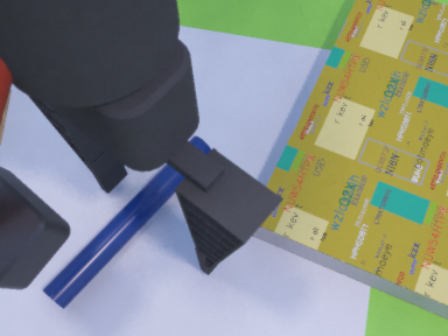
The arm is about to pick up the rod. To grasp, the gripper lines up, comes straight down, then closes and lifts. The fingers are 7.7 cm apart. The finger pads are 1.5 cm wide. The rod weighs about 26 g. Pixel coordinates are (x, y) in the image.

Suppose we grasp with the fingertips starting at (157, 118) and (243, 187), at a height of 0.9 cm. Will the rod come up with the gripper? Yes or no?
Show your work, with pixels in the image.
Way in: clear.
The fingers overlap it by 0.8 cm from their tips.
Width at the pads: 1.6 cm
Once gripped, the pads press on it about 5° from head-on.
Weight: about 26 g
Center of mass: (132, 217), 6.1 cm horizontally from the middle of where it's gripped
The pads can hold that.
Answer: Yes
